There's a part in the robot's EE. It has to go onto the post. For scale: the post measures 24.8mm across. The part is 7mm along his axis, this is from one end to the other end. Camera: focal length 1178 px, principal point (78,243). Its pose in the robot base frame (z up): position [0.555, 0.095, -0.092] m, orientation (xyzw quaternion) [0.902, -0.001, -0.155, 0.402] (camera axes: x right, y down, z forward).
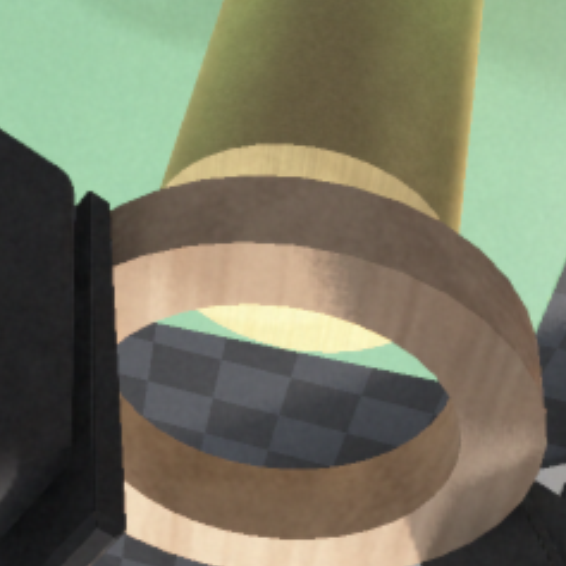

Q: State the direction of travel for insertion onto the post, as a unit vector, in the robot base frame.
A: [0.00, 0.00, -1.00]
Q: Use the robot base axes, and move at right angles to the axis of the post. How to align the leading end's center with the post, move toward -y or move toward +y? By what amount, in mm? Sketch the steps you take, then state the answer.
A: Move to the right ≈ 0.0 mm, along [0.99, -0.13, 0.00]
Move away from the viewer ≈ 2.3 mm, along [-0.13, -0.99, 0.00]
y: 0.0 × -0.13 + 2.3 × -0.99 = -2.3 mm
Final answer: -y, 2.3 mm
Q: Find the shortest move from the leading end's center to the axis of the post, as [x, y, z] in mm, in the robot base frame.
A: [-0.4, -2.3, 0.0]
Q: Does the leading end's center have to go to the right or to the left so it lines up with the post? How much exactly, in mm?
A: 0.0 mm
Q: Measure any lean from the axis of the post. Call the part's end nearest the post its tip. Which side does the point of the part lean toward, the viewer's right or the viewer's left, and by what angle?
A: The viewer's left, 5°
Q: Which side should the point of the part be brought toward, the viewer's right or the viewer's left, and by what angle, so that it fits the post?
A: The viewer's right, 5°
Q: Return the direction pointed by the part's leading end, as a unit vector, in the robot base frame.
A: [-0.10, -0.08, -0.99]
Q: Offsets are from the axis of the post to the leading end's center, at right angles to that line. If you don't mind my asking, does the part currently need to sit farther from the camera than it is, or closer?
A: farther
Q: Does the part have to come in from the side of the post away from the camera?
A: No
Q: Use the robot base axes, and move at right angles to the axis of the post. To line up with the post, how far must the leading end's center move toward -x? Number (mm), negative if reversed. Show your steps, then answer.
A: Move to the right ≈ 0.0 mm, along [0.99, -0.13, 0.00]
Move away from the viewer ≈ 2.3 mm, along [-0.13, -0.99, 0.00]
x: 0.0 × 0.99 + 2.3 × -0.13 = -0.3 mm
Final answer: 0.3
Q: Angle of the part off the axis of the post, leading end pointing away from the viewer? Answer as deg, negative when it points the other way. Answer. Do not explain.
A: 5
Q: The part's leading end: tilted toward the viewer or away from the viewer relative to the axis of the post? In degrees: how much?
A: away, 5°
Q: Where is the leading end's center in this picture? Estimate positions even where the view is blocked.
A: (273,362)
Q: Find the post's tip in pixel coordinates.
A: (296,256)
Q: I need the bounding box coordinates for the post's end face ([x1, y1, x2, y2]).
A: [150, 144, 454, 351]
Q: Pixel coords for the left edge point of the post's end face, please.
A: (149,225)
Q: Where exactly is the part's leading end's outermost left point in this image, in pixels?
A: (33,323)
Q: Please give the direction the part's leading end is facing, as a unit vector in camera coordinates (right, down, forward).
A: [0.19, -0.68, 0.71]
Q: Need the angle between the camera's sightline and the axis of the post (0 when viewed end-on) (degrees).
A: 49°
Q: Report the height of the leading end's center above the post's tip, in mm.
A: 12.7 mm
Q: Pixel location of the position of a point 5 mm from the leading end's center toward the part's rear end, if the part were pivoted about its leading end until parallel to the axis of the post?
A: (261,418)
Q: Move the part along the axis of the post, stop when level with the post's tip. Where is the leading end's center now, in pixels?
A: (301,238)
